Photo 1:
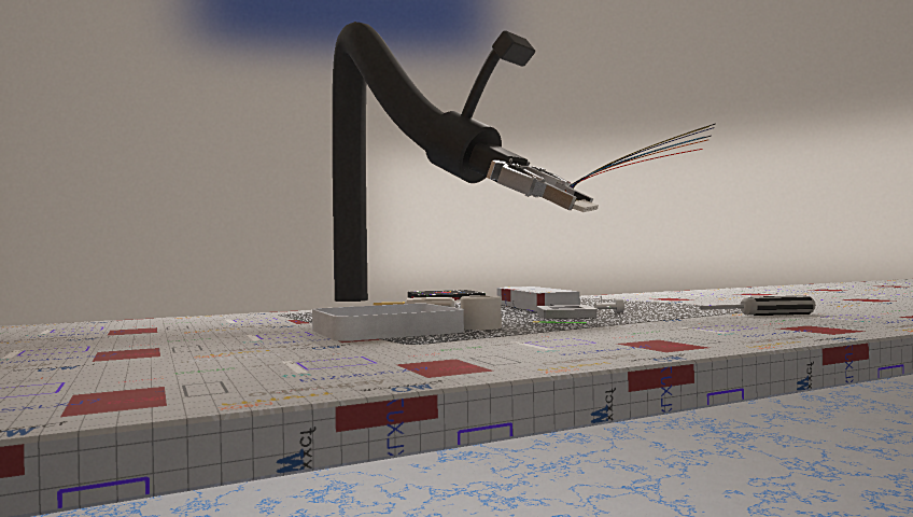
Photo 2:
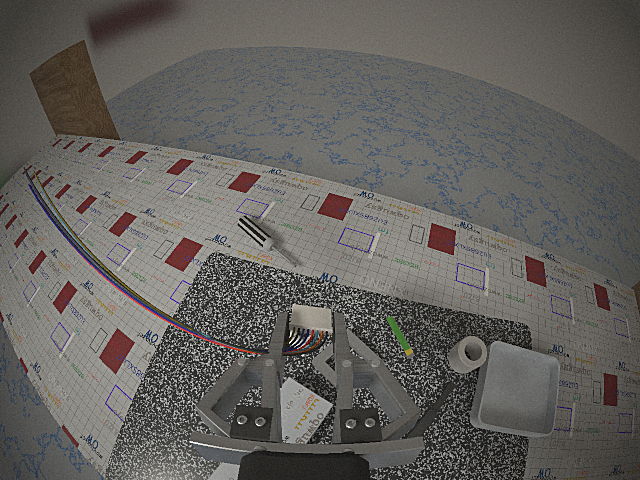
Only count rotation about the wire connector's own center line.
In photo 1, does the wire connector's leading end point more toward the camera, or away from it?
Toward

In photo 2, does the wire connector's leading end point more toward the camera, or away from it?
Away

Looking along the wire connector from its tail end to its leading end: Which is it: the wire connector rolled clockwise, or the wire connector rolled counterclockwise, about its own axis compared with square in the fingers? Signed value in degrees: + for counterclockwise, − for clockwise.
-9

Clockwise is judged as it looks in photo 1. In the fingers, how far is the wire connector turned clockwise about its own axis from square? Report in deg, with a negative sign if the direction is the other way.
-9

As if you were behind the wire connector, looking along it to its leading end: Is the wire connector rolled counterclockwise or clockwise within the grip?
Clockwise
